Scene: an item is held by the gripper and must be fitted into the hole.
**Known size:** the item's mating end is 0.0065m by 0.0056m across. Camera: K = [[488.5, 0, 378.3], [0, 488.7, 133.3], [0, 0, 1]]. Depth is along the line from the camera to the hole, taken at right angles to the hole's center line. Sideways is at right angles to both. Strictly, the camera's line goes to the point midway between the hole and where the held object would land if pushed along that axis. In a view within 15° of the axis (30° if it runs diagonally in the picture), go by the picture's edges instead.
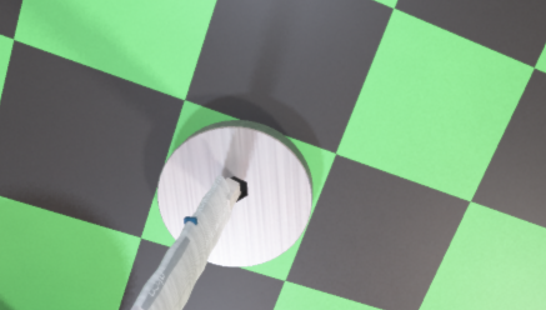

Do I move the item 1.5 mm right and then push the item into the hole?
Not yet. Tilt the item's back end 10.3 degrees towards the camera, pivoting on its tip. Then make that move, and slide it straight in.

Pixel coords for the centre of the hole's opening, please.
(235, 189)

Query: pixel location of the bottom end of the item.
(229, 187)

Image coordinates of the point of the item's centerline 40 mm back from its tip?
(169, 289)

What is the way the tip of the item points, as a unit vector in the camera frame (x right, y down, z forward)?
[0.02, -0.40, 0.91]

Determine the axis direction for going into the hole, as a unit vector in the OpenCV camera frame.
[-0.09, -0.27, 0.96]

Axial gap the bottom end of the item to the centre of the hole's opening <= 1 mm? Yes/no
Yes

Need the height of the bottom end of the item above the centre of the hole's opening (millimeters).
0.6 mm

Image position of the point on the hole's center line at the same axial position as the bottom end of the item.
(234, 190)

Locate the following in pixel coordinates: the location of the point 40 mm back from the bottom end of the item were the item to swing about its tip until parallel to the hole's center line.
(189, 264)

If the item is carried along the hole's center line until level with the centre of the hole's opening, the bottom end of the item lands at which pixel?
(230, 186)
